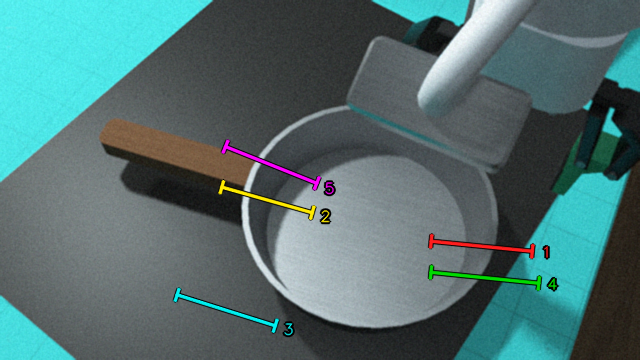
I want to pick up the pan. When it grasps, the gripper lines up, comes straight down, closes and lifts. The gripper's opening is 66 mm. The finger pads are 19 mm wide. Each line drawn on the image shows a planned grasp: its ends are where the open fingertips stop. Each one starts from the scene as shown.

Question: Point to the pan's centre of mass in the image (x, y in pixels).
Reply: [355, 221]

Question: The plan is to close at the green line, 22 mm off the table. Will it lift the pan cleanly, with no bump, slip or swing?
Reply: No

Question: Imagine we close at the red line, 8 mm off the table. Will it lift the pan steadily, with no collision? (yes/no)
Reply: no
